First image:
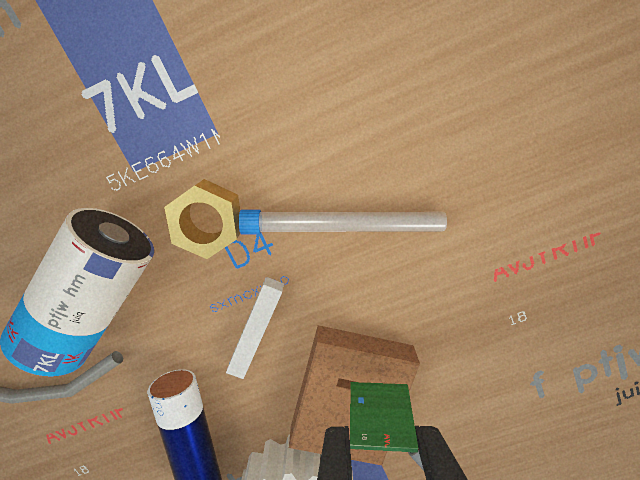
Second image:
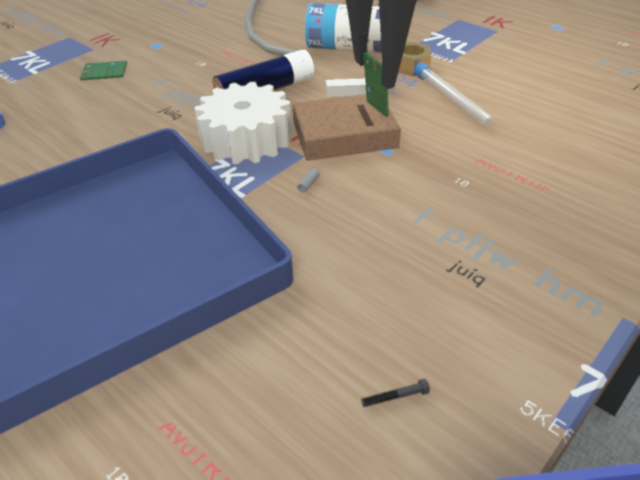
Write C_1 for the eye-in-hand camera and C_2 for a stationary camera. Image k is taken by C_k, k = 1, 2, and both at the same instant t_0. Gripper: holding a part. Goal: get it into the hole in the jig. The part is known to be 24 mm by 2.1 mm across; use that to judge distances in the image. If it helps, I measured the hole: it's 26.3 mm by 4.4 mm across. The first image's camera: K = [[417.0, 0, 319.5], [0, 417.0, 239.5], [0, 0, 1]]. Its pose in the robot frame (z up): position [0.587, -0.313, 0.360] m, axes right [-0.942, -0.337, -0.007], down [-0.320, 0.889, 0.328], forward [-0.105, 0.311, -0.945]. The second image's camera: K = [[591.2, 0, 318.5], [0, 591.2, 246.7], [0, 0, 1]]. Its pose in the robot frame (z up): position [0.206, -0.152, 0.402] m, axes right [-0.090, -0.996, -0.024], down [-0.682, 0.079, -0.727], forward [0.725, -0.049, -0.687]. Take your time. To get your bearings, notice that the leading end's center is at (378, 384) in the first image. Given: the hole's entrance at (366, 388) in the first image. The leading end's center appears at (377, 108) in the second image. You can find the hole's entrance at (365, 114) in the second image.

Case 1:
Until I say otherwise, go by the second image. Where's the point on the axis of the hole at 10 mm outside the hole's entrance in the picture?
(365, 100)

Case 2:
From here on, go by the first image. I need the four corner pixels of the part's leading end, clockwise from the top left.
(350, 381), (407, 383), (407, 387), (350, 385)

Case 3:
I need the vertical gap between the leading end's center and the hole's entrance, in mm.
5

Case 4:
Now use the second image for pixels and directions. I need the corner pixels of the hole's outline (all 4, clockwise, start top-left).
(356, 104), (363, 104), (374, 125), (367, 126)

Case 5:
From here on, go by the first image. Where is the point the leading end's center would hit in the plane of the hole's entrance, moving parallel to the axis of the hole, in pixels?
(377, 377)

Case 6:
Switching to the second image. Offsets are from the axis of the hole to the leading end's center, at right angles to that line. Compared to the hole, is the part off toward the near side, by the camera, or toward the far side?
Toward the near side, 1 mm.

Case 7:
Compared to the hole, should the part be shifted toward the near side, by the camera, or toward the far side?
Toward the far side, 1 mm.

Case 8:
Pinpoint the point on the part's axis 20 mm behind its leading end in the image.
(375, 78)

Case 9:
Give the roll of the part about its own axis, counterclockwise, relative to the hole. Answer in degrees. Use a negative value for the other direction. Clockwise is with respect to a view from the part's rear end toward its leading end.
14

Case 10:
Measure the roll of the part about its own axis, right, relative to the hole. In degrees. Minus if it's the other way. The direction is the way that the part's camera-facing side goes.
14

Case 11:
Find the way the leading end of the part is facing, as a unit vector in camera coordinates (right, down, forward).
[0.12, 0.75, 0.66]

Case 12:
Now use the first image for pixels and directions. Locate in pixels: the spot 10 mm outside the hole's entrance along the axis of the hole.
(368, 404)

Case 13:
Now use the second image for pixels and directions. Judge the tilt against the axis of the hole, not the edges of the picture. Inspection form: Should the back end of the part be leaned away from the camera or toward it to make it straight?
The back end should be leaned 2° toward the camera.

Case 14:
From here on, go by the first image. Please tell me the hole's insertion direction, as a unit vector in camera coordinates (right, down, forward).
[0.01, -0.33, 0.94]

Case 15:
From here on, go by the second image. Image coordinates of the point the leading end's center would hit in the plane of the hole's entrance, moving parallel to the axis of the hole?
(377, 116)

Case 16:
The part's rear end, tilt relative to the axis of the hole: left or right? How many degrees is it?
5° left

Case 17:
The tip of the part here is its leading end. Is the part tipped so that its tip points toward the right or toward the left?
Its tip points toward the right.

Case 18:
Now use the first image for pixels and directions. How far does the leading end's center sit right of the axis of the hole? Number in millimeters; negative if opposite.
6

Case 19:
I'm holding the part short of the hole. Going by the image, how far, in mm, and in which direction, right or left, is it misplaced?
6 mm, right
